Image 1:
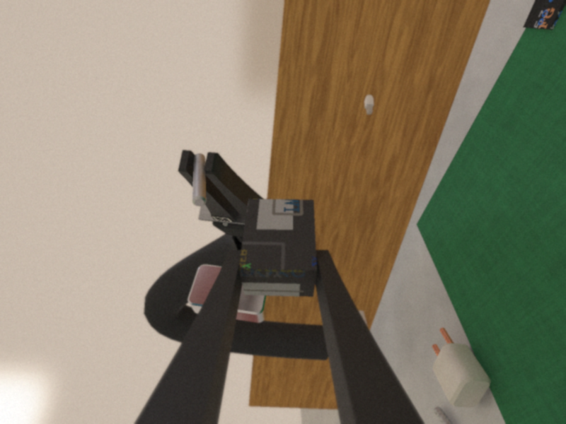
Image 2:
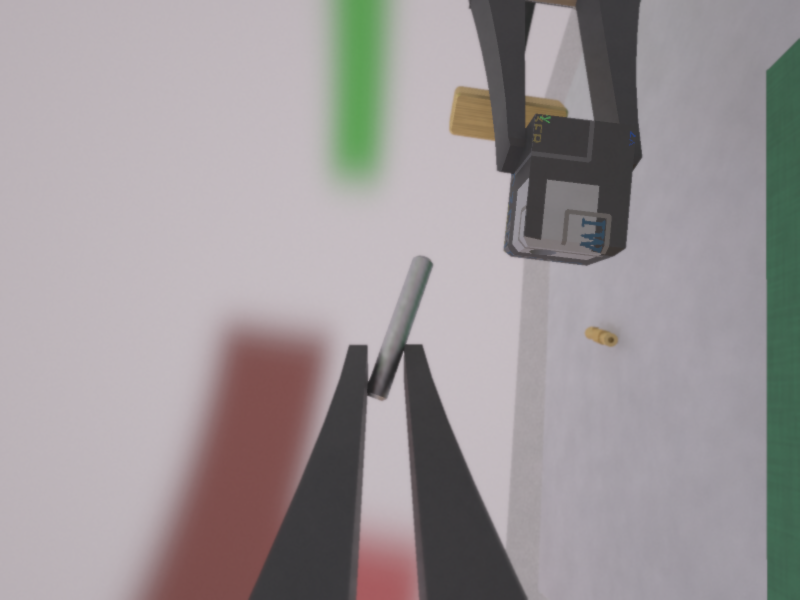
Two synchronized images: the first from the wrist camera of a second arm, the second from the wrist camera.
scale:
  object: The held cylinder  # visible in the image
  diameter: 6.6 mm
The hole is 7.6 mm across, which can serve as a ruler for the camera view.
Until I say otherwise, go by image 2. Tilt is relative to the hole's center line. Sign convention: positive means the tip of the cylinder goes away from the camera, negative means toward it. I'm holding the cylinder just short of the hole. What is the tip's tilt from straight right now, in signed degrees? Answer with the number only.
11
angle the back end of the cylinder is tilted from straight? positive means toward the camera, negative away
+11°
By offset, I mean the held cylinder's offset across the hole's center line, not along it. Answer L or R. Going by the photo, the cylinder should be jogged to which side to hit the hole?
R
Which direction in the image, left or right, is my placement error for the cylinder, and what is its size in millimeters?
Left, 34 mm
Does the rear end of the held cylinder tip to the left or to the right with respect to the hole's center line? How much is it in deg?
11 degrees left
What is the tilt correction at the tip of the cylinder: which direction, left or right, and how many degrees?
Left, 11°
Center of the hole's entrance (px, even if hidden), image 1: (268, 215)
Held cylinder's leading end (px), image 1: (199, 202)
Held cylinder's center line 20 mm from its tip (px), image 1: (199, 179)
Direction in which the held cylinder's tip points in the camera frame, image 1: [0.18, 0.65, -0.74]
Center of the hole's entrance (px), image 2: (542, 252)
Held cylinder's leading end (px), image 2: (424, 258)
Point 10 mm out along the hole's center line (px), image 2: (539, 285)
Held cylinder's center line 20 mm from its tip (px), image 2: (402, 320)
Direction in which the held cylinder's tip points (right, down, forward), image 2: [0.33, -0.92, 0.21]
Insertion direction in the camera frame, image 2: [0.12, -0.99, 0.06]
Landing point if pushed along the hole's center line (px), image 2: (426, 240)
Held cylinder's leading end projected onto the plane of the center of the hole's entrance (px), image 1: (196, 211)
